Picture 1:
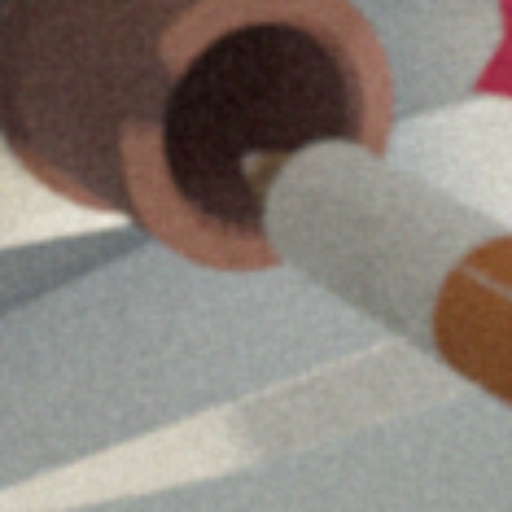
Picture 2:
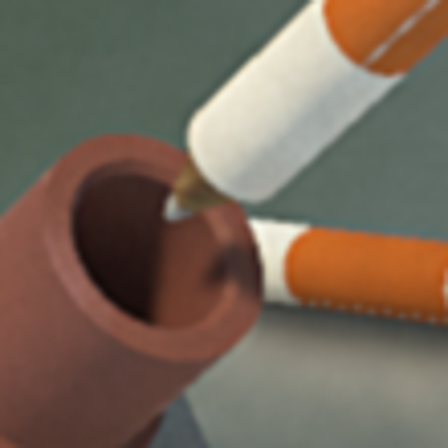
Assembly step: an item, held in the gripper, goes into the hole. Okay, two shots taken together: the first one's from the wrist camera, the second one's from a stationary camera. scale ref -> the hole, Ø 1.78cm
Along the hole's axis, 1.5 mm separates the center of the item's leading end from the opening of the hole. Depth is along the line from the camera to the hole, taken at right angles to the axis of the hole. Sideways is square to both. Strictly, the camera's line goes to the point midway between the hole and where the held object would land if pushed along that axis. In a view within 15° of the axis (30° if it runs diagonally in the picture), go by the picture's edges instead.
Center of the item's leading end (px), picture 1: [248, 162]
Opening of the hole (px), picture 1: [261, 127]
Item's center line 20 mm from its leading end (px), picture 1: [369, 232]
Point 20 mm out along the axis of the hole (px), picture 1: [383, 194]
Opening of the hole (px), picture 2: [155, 245]
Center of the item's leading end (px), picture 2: [170, 215]
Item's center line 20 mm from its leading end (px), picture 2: [272, 119]
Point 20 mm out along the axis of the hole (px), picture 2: [256, 150]
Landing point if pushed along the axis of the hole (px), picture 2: [162, 222]
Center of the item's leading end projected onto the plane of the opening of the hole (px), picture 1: [239, 157]
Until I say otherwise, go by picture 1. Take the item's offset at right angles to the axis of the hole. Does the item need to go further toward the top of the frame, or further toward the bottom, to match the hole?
Further toward the top
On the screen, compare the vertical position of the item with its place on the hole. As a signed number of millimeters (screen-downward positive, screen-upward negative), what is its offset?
+3.1 mm
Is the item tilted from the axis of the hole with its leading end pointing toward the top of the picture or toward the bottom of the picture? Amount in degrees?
0°
